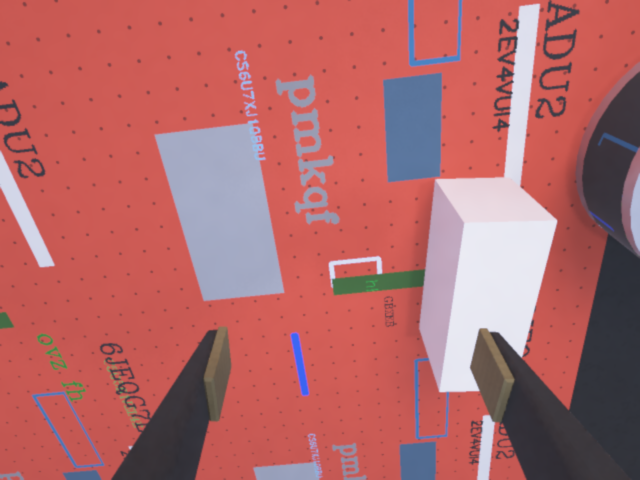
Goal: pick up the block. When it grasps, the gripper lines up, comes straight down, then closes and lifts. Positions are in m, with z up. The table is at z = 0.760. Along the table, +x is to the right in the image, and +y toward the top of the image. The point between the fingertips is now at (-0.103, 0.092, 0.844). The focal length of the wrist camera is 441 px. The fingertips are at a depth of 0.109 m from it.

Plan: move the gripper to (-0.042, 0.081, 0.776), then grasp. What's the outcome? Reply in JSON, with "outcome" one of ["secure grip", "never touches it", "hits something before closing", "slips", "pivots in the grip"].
{"outcome": "secure grip"}

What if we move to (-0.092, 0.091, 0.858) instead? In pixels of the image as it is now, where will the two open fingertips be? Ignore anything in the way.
(266, 394) and (538, 395)

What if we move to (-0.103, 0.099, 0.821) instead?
(239, 272) and (450, 273)

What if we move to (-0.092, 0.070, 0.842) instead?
(279, 405) and (497, 406)

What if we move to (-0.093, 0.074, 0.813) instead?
(281, 323) and (463, 324)
